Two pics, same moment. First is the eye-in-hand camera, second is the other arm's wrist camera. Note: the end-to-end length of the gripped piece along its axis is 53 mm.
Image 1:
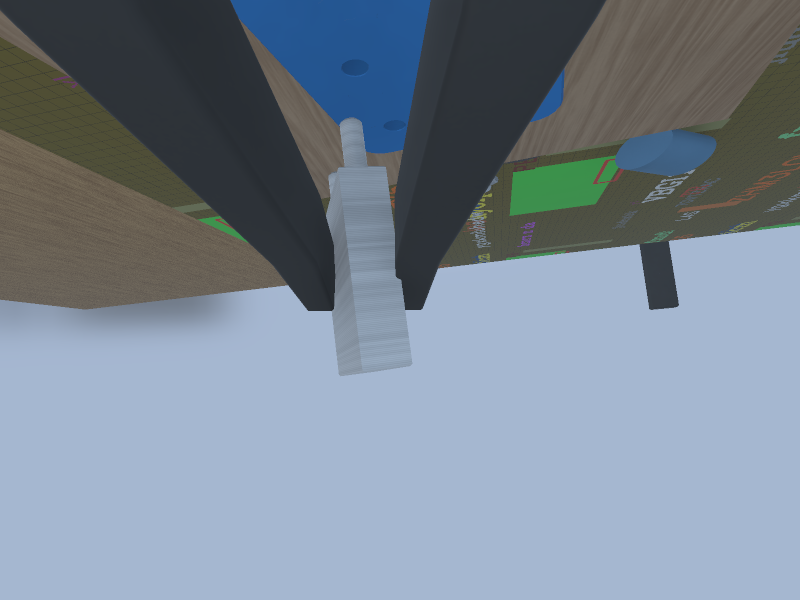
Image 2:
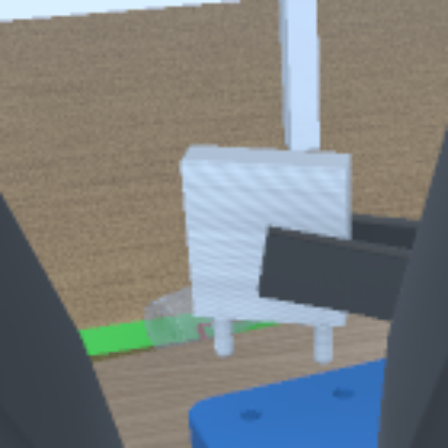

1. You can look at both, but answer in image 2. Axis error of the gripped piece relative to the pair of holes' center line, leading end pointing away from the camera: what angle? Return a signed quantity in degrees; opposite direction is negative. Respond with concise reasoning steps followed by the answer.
If it were straight, the gripped piece would be seen about 62° from end-on
It's seen about 59° from end-on
Its tail end leans 62 - 59 = 3° closer to the camera, so its leading end points farther from the camera
=> 3
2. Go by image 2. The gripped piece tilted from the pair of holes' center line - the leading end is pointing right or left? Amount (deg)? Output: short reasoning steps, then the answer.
Leading end at (273, 356)
50 mm back along its center line: (266, 170)
If it were straight, that would be at (264, 166)
The difference has a component of 2.6 px right
At about 4.24 px/mm, that's 2.6 / 4.24 = 0.6 mm
Its tail end leans asin(0.6 / 50) = 1° that way, so its leading end points left
=> 1° left
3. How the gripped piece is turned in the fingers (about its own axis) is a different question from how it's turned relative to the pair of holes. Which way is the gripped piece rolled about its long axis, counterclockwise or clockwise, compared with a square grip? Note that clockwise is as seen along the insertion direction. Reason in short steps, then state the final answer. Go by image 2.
Across its leading end, its midline runs from (216, 352) to (332, 361)
Square in the fingers, that would run from (214, 359) to (332, 354)
So it's rolled about 13° clockwise
=> clockwise
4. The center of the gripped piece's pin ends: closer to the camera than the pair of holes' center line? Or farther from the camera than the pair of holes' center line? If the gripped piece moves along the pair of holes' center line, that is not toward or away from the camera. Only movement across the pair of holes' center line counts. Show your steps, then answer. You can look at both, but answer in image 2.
Image 2: leading end at (273, 356), pair of holes at (297, 403)
Image 1: leading end at (343, 150), pair of holes at (377, 100)
Let g be the gap along the axis, d the offset away from image 2's camera, and s the offset to the right in image 2
s ≈ -5.8 mm
In image 2 it looks 12.5 mm out along the axis: 0.86 g + 0.51 d + 0.01 s = 12.5
In image 1 it looks -9.2 mm across the axis (right is positive): -1.0 d + 0.05 s = -9.2
Solving: g = 9.3 mm, d = 8.9 mm
=> farther
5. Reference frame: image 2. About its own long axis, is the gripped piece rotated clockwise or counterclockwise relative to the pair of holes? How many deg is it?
31° clockwise
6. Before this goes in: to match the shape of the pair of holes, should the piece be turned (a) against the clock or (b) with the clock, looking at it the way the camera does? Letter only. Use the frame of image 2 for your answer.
a
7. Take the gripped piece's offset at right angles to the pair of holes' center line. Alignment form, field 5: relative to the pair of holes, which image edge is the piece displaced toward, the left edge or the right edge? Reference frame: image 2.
Left edge
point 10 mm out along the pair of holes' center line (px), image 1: (380, 140)
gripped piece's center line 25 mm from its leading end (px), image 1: (355, 250)
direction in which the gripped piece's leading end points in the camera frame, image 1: [-0.13, -0.98, 0.14]
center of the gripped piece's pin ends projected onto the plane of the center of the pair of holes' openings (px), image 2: (275, 387)
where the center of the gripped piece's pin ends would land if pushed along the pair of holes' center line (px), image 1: (340, 115)
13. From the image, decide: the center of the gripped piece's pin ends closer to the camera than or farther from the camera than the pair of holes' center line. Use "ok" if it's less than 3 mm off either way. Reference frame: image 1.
farther
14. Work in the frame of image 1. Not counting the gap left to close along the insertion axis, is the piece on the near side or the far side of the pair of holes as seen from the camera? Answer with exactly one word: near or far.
far
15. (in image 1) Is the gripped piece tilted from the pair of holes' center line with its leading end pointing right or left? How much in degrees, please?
3° left
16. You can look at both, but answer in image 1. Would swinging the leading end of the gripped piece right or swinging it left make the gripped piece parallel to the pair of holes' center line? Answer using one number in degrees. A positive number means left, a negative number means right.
-3
